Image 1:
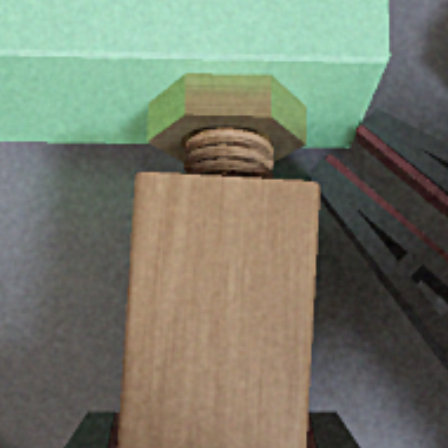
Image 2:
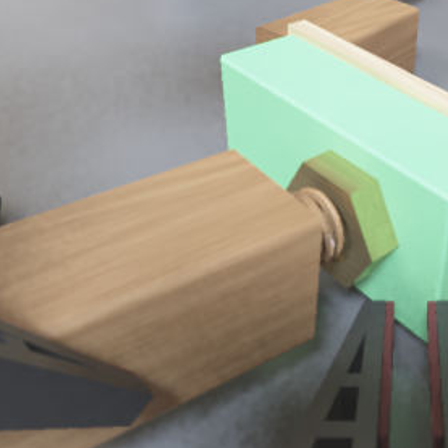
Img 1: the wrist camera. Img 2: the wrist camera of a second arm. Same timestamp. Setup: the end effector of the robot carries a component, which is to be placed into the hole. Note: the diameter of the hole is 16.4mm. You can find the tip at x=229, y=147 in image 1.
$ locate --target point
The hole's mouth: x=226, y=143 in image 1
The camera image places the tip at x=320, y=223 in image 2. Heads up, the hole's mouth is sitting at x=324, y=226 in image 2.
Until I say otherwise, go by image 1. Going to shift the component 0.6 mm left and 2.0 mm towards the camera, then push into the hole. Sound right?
No. That move goes the wrong way. Swing the component's back end 2.2 degrees right and 4.2 degrees away from the camera, pivoting on its tip. Shift the component 0.6 mm left and 2.0 mm away from the camera. Then push it straight in.
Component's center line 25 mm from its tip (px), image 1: x=221, y=283
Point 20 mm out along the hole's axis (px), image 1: x=224, y=251
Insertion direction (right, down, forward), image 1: [0.02, -0.97, 0.23]
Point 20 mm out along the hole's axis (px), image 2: x=242, y=270
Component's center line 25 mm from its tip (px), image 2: x=209, y=269
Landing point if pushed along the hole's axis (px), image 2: x=326, y=220
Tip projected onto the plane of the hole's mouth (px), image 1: x=229, y=139
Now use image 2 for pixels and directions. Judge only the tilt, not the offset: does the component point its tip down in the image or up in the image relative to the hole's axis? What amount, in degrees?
4.5 degrees down
